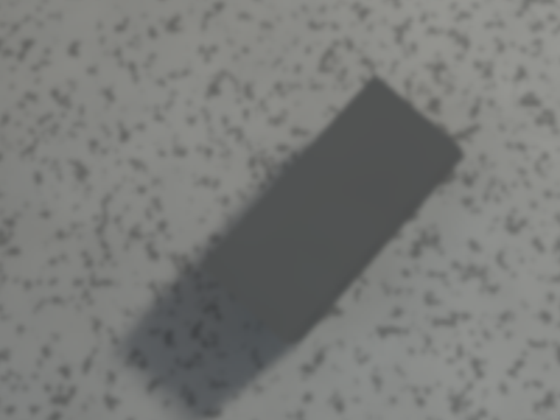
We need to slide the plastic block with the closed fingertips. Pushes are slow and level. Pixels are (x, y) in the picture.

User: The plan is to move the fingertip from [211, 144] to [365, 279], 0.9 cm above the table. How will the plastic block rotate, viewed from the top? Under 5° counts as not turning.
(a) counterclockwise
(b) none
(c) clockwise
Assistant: a
